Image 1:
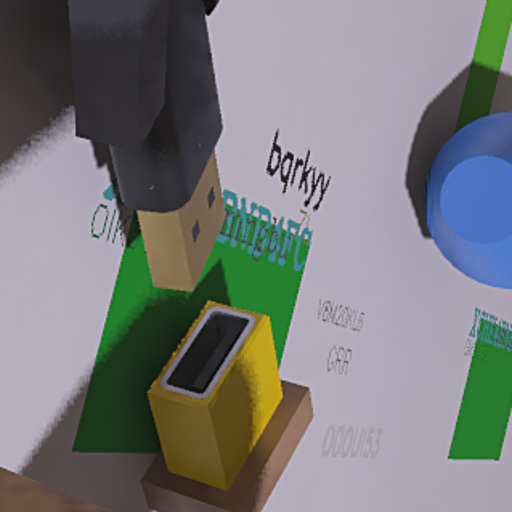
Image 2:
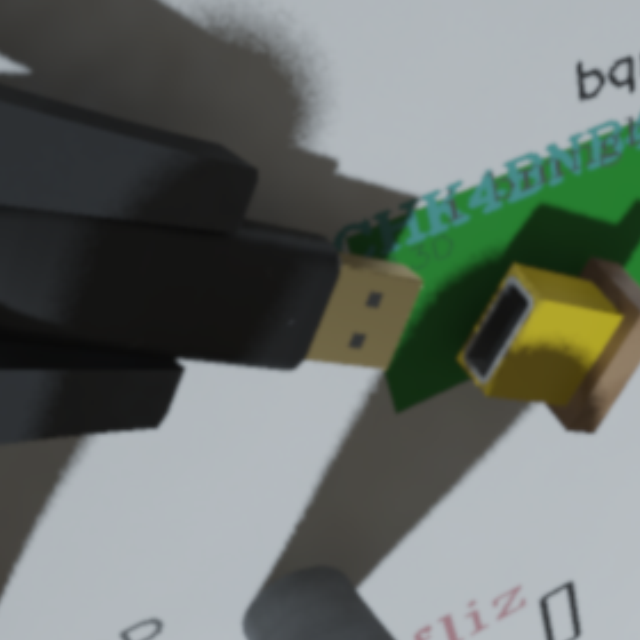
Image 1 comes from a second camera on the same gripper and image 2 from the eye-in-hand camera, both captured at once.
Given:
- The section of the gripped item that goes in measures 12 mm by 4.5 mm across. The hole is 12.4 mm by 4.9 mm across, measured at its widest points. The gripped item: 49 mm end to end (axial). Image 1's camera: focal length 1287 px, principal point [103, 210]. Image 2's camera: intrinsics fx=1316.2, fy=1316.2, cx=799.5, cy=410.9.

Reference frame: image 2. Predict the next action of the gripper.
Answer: Twist the gripped item 10° clockwise, as seen from its tail end. Shift the gripped item 1 mm up in the image. Then slide it straight in.

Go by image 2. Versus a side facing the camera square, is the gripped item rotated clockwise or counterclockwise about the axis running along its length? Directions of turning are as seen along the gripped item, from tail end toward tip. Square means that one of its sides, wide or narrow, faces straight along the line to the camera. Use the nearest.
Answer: Clockwise
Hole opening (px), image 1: [208, 351]
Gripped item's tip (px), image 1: [190, 251]
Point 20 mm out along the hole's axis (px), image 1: [179, 221]
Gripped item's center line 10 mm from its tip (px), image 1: [176, 180]
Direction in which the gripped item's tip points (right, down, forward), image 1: [0.18, 0.75, 0.63]
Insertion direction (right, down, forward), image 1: [0.20, 0.75, 0.62]
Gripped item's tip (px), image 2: [395, 317]
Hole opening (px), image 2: [497, 330]
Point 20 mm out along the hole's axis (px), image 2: [366, 307]
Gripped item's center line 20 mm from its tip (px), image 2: [241, 293]
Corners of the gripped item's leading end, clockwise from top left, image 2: [404, 264], [425, 281], [387, 371], [367, 353]
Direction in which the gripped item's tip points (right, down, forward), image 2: [0.56, 0.07, 0.82]
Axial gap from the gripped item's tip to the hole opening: 16 mm
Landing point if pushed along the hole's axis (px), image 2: [499, 335]
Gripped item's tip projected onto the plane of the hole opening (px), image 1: [213, 354]
